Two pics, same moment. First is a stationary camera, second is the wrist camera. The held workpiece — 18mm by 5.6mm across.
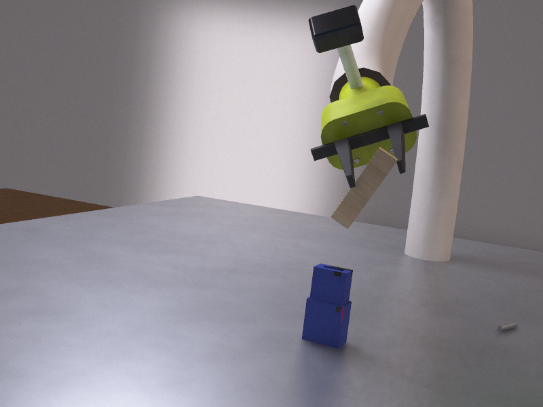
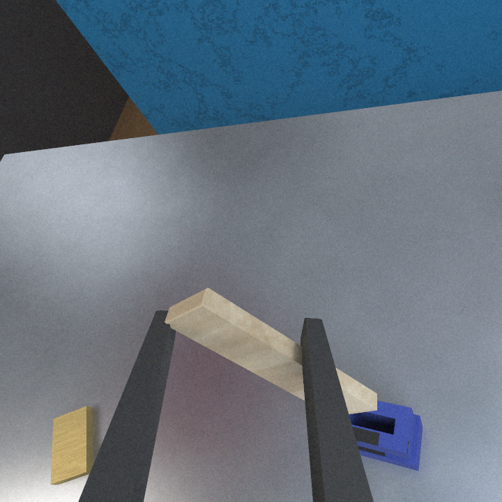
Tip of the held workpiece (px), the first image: (339, 222)
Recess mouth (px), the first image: (333, 268)
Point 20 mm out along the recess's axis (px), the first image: (336, 245)
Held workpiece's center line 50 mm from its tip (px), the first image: (372, 176)
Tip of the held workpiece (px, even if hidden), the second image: (355, 405)
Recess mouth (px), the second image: (371, 421)
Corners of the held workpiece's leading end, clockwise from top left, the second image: (335, 402), (376, 395), (376, 409), (335, 415)
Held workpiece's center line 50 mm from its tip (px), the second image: (249, 343)
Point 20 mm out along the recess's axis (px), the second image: (364, 412)
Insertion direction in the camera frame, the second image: [0.36, 0.48, 0.80]
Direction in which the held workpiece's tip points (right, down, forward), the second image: [0.73, 0.52, 0.45]
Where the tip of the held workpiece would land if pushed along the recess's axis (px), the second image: (370, 423)
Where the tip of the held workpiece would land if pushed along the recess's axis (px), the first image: (333, 268)

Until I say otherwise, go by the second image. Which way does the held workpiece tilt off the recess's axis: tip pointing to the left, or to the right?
Right

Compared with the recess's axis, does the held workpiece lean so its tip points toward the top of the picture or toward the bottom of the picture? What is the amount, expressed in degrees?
Down, 13°

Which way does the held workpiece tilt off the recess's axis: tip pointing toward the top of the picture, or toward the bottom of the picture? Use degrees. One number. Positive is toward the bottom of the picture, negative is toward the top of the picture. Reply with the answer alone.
13

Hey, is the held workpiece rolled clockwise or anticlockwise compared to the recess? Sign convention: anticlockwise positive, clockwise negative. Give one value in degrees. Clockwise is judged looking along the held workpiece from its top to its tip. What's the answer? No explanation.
12

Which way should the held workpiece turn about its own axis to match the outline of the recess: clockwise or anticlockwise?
Clockwise

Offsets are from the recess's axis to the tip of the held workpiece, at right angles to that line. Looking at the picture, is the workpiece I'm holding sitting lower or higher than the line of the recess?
lower

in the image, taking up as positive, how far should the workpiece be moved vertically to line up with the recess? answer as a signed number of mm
+1.0 mm
